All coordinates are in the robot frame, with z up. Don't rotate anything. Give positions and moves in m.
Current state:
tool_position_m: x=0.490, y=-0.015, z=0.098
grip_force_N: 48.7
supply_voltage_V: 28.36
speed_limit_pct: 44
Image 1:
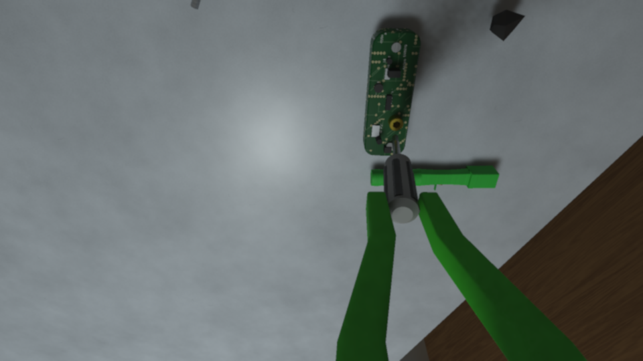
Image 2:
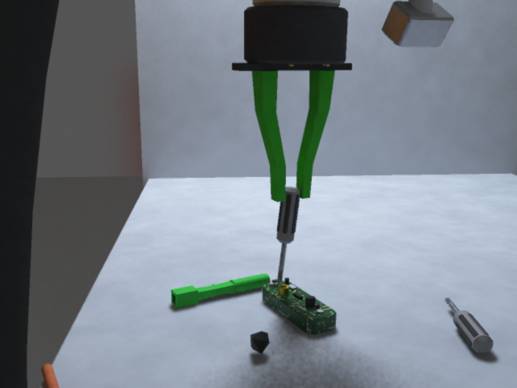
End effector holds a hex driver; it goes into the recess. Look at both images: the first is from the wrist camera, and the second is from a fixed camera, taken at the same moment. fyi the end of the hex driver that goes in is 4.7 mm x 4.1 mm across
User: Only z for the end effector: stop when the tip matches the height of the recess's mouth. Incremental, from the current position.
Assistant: x=0.000, y=0.000, z=-0.002
